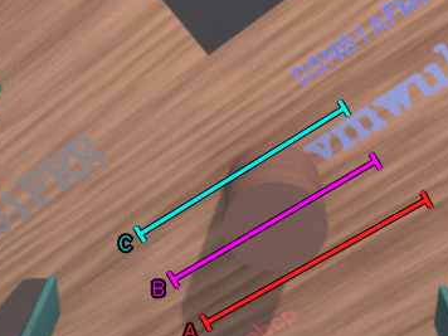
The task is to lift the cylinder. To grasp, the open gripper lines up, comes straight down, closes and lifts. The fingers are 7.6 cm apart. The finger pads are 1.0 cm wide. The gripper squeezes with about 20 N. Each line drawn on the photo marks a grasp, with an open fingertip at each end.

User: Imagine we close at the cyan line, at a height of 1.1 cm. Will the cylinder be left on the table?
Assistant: Yes
